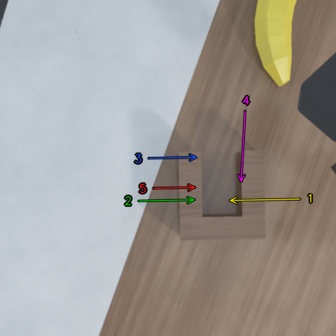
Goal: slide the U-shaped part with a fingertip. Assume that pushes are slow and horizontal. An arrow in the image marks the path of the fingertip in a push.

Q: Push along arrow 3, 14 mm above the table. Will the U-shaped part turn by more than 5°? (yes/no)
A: yes
